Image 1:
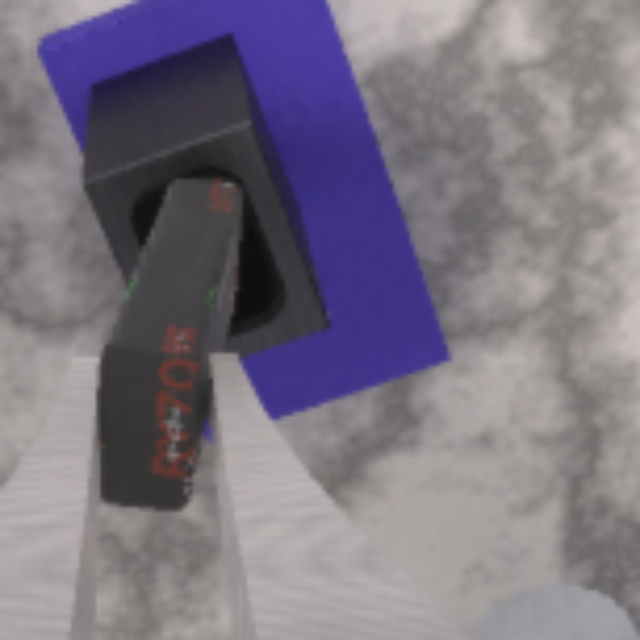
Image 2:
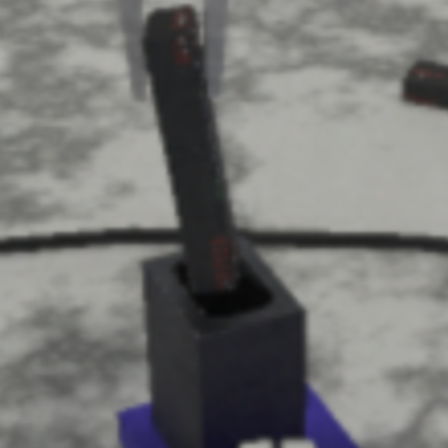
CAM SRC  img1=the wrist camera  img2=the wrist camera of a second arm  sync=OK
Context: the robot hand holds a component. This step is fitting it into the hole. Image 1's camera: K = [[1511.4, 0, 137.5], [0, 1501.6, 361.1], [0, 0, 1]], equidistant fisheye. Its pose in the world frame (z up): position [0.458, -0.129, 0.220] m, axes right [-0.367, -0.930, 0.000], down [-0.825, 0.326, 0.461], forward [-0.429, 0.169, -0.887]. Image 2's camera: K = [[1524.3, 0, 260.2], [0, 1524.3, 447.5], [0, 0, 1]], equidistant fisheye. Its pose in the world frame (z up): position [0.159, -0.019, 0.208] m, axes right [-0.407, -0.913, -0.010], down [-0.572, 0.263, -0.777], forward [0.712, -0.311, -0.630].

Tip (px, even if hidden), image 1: (202, 244)
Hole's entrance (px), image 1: (209, 257)
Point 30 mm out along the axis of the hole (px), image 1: (221, 370)
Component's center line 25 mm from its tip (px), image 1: (178, 322)
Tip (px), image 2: (216, 270)
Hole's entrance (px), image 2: (221, 283)
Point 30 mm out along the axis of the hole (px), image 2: (217, 144)
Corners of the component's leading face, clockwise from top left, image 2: (197, 253), (237, 248), (235, 288), (193, 294)
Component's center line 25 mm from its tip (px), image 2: (193, 153)
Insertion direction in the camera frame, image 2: [0.01, 0.78, 0.63]
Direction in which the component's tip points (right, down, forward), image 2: [0.15, 0.80, 0.58]
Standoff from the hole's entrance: 1.5 mm
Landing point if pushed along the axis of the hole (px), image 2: (216, 277)
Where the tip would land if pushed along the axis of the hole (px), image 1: (201, 240)

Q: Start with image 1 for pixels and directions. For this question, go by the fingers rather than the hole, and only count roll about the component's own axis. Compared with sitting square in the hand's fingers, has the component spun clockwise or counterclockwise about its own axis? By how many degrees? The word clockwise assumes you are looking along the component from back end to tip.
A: 5° clockwise

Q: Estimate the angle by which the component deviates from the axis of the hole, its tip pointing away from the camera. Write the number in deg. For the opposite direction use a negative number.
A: 4

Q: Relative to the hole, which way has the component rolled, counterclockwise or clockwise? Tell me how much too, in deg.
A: 24° clockwise

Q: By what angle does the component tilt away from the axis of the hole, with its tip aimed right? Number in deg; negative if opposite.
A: 8

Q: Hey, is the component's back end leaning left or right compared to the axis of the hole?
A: Left

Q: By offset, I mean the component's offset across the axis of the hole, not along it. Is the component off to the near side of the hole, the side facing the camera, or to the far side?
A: near

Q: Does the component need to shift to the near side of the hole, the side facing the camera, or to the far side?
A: far

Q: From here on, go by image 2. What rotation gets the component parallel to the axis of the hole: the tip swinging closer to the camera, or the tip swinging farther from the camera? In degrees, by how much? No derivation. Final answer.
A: 3° farther

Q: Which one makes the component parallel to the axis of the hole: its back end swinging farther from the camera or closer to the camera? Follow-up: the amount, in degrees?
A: 3° closer

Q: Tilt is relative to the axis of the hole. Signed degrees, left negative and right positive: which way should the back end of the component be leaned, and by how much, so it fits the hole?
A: +8°

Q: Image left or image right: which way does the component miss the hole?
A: Image left

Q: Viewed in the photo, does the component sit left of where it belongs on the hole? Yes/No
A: Yes
